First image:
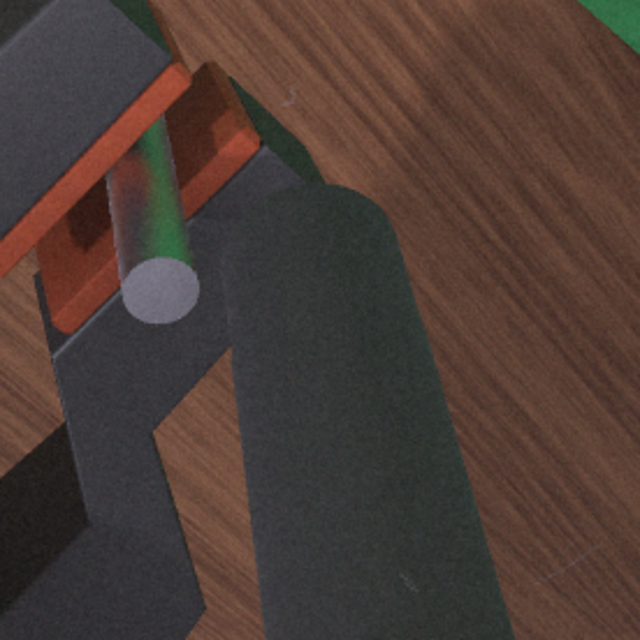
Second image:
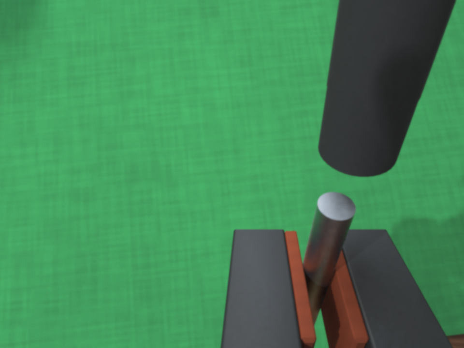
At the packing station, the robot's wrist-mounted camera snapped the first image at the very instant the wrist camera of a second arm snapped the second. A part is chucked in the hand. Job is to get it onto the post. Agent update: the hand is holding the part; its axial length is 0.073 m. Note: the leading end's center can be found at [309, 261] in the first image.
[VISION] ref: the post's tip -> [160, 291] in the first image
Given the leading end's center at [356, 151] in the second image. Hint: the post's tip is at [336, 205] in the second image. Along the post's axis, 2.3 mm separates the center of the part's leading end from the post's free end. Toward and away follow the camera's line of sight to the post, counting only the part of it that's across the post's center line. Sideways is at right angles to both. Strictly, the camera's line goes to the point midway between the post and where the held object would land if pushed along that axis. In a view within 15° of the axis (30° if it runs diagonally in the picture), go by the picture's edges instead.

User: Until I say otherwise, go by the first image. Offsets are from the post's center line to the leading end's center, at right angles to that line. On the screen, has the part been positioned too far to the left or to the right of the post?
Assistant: It has been positioned too far to the right.
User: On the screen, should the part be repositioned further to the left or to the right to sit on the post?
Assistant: It should be repositioned further to the left.
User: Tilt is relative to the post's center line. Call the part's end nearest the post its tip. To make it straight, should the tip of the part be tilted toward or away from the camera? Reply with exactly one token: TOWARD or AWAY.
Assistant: TOWARD
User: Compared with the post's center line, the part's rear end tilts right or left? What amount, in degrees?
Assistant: 2.8 degrees left
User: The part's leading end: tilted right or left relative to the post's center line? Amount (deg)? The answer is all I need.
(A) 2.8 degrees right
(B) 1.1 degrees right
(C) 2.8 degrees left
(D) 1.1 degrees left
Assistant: A
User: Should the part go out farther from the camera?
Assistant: Yes
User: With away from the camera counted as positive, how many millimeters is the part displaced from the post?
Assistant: -0.8 mm
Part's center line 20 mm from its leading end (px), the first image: [346, 441]
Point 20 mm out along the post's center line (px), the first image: [192, 474]
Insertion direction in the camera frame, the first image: [-0.05, -0.65, 0.76]
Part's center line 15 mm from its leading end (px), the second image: [379, 58]
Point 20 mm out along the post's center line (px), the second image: [376, 71]
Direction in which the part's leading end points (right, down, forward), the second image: [0.05, 0.70, 0.71]
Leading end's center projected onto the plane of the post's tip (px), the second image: [353, 162]
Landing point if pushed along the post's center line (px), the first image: [304, 243]
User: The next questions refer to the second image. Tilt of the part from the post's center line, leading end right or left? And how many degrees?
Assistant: 2.3 degrees right
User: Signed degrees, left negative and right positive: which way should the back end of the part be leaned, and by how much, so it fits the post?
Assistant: +2.3°
